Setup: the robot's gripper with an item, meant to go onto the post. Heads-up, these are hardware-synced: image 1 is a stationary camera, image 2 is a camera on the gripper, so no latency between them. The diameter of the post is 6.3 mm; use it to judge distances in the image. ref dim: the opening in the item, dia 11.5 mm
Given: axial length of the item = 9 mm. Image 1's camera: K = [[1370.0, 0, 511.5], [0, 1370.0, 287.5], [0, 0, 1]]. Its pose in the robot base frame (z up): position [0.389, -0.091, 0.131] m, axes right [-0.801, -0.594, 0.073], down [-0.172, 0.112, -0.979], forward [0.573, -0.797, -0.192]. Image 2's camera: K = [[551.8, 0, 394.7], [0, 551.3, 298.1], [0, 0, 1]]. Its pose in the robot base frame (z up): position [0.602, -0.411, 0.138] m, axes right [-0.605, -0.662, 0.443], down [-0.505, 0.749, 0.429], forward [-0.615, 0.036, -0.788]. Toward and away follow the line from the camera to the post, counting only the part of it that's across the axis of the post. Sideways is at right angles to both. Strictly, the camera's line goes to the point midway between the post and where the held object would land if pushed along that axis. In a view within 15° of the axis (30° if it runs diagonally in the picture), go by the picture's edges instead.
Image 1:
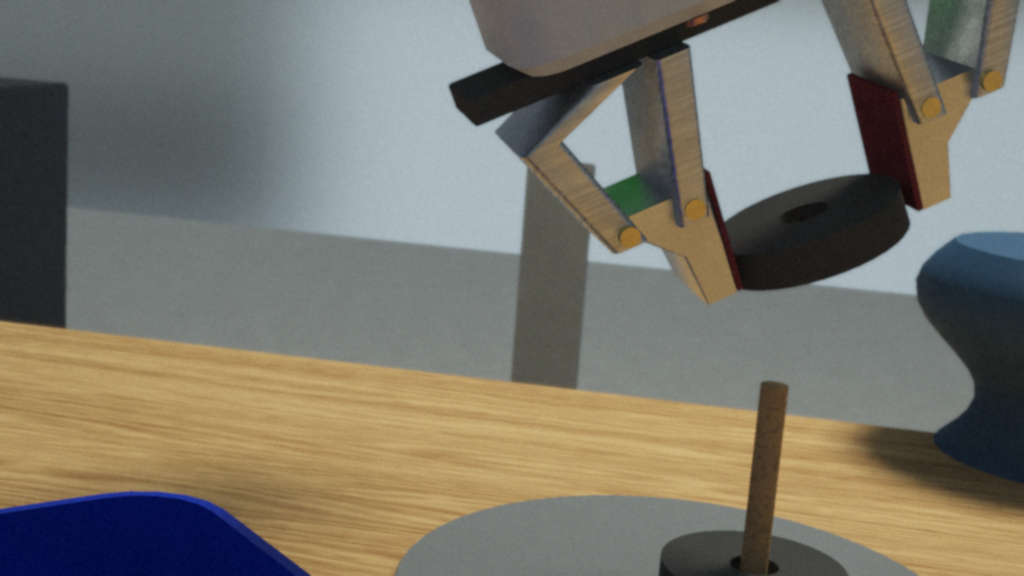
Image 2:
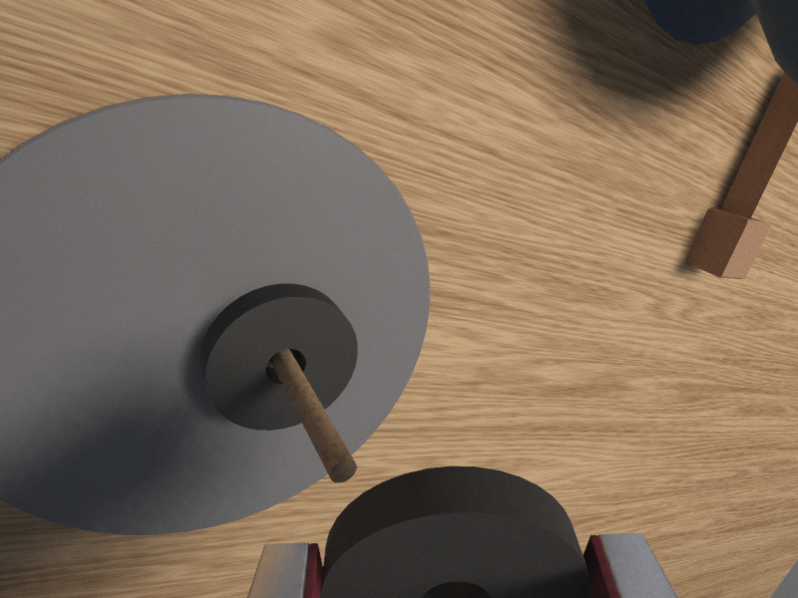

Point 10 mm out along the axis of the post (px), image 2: [361, 504]
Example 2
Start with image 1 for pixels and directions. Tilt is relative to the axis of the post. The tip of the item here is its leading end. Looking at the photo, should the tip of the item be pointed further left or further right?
It should be pointed further left.
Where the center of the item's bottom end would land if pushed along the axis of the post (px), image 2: [376, 442]
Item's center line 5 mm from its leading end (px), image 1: [808, 228]
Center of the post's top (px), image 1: [774, 384]
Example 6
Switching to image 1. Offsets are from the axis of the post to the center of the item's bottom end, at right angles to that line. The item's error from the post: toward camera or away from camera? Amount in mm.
Away from camera, 8 mm.
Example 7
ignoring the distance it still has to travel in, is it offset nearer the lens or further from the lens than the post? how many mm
further from the lens, 8 mm
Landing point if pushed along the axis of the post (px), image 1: [799, 379]
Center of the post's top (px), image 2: [343, 471]
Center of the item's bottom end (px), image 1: [814, 248]
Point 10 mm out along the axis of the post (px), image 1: [779, 341]
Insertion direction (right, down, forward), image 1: [-0.07, 0.98, 0.19]
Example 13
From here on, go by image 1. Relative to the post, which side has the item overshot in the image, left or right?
Right
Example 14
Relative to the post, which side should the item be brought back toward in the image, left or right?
Left
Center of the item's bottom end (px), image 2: [449, 553]
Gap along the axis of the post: 31 mm
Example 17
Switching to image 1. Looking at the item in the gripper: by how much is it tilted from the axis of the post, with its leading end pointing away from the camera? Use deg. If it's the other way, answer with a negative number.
+12
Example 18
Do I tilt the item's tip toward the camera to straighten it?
Yes.
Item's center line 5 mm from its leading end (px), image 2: [452, 580]
